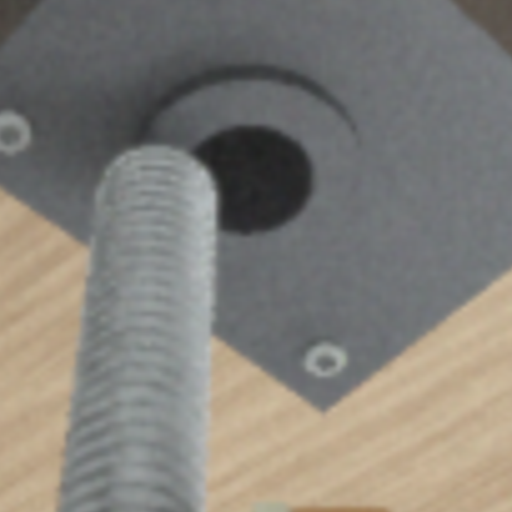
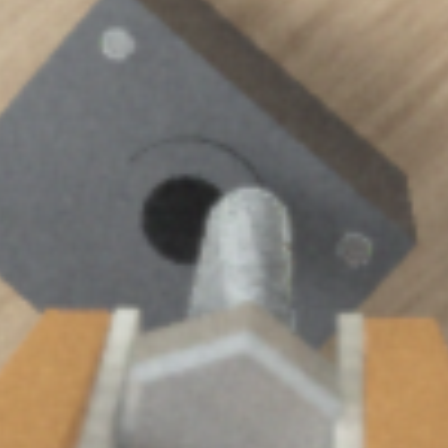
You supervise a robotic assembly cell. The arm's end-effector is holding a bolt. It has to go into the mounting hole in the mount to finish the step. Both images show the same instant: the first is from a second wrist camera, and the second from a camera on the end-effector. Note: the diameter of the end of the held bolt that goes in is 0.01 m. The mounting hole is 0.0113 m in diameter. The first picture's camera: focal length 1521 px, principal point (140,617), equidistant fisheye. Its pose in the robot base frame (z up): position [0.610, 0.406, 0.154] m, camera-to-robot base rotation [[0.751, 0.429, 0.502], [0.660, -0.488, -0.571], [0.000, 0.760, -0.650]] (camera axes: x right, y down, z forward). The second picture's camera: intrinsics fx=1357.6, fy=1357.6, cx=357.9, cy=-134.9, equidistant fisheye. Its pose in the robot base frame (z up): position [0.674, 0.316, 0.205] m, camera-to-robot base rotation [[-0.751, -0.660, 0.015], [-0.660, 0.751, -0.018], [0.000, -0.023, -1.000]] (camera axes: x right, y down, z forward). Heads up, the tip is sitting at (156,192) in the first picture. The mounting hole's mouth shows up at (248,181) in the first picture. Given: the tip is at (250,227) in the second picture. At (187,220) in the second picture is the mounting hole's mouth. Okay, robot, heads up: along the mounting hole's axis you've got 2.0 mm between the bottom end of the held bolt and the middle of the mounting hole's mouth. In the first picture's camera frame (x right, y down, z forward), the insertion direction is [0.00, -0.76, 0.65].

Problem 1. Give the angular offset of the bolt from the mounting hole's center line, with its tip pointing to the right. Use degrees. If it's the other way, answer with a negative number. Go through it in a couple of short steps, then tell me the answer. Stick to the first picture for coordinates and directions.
Tip at (156,192)
30 mm back along its center line: (137,431)
If it were straight, that would be at (160,434)
The difference has a component of 22.4 px to the left
At about 14.58 px/mm, that's 22.4 / 14.58 = 1.5 mm
Its tail end leans asin(1.5 / 30) = 3° that way, so its tip points to the right
Answer: 3
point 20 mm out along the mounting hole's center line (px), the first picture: (262,326)
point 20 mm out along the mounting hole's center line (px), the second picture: (164,264)
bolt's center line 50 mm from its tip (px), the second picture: (234,372)
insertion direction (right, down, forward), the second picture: [0.00, 0.02, 1.00]
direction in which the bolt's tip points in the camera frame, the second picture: [-0.05, 0.02, 1.00]
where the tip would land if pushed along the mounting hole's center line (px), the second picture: (251,223)
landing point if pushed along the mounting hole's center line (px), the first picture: (156,178)
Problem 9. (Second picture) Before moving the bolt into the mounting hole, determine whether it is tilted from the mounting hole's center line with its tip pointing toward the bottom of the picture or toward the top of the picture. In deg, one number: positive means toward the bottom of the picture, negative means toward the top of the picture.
0
